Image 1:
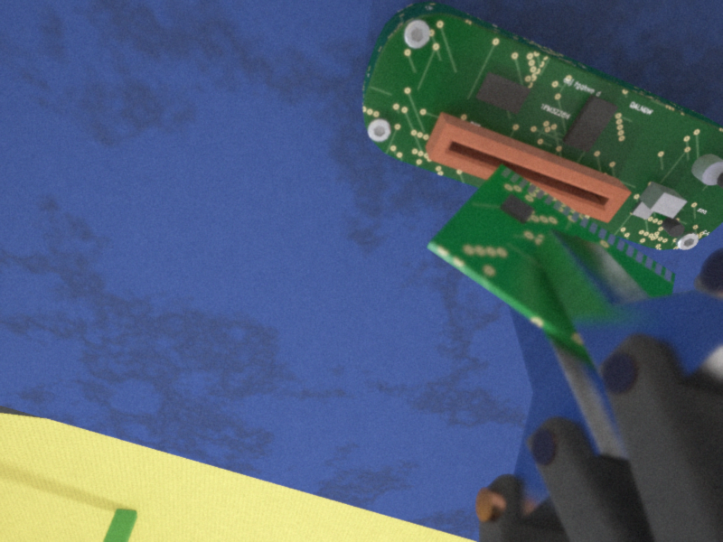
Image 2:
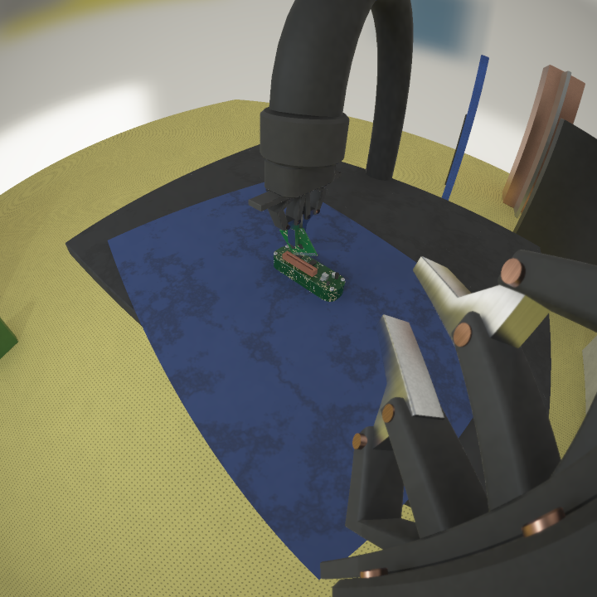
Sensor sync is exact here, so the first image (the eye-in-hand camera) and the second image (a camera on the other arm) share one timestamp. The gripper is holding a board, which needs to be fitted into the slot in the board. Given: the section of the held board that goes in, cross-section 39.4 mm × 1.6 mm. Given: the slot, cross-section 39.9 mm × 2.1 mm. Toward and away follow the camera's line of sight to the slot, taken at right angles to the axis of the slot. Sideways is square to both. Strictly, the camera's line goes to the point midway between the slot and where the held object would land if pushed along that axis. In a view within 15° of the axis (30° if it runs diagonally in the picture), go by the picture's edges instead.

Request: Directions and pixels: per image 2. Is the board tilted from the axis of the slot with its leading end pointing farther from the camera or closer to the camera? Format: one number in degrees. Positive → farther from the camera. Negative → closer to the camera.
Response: -10
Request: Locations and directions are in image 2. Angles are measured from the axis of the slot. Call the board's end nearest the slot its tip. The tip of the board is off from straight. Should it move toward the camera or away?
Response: away
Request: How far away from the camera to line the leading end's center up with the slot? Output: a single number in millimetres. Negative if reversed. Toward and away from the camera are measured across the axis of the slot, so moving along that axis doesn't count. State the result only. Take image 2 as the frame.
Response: 5
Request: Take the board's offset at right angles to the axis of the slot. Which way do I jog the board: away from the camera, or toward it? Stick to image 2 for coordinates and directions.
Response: away
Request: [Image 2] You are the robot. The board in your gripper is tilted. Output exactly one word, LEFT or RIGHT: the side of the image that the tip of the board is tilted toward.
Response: RIGHT
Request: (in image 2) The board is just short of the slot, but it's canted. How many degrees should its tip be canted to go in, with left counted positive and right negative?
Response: +31°
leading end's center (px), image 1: (582, 219)
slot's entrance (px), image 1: (532, 176)
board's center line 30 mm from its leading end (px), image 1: (541, 301)
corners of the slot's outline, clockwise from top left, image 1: (453, 141), (611, 199), (605, 207), (448, 151)
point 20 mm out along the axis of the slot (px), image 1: (563, 222)
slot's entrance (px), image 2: (299, 261)
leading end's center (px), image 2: (305, 255)
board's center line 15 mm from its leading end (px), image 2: (299, 243)
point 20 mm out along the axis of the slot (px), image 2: (300, 247)
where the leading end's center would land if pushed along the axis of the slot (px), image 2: (304, 264)
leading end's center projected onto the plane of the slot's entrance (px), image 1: (560, 188)
